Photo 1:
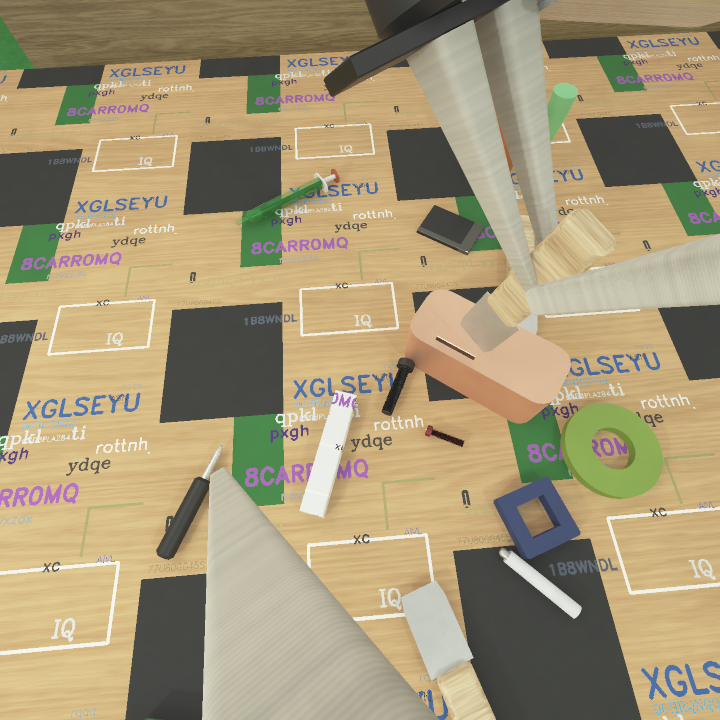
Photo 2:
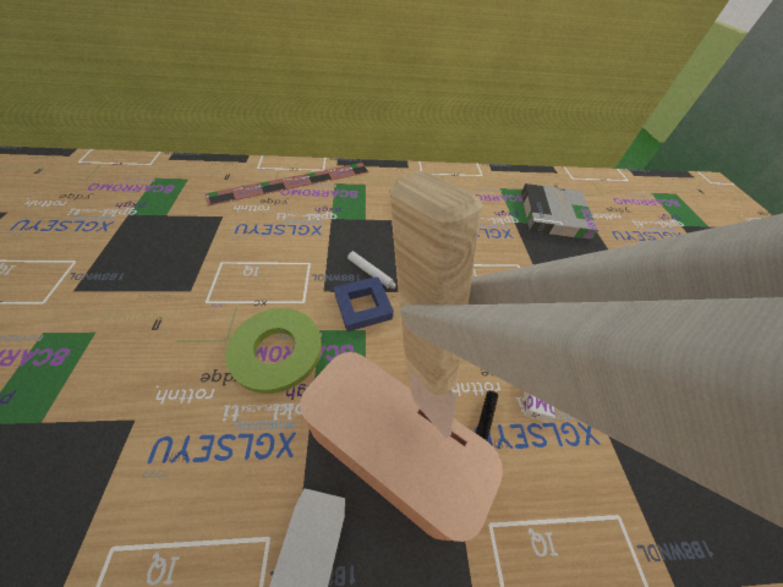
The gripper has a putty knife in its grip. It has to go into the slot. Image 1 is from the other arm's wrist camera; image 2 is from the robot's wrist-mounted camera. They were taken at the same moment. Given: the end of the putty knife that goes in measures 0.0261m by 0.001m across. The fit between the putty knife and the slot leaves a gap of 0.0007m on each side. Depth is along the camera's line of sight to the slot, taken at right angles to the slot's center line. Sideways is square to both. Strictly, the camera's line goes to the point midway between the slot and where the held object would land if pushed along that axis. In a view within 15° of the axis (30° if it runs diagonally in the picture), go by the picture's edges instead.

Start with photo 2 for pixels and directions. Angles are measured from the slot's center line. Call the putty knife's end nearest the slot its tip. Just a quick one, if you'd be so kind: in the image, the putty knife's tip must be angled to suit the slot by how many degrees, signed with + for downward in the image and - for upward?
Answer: -7°
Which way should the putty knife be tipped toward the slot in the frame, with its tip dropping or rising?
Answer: rising
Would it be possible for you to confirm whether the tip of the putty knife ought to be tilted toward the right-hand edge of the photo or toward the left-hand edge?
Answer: It ought to be tilted toward the left-hand edge.
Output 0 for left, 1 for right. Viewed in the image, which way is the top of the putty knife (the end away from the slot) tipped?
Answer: 0
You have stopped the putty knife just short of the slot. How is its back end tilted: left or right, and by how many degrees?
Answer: Left, 8°
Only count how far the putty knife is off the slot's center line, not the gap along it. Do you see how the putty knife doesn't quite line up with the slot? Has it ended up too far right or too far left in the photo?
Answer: It's ended up too far left.
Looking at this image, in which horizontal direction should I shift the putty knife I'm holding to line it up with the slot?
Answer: To the right.
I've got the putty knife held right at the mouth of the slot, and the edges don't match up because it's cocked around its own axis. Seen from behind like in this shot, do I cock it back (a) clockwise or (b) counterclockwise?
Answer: b
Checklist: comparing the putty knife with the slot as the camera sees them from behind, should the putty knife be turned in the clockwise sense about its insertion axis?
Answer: No
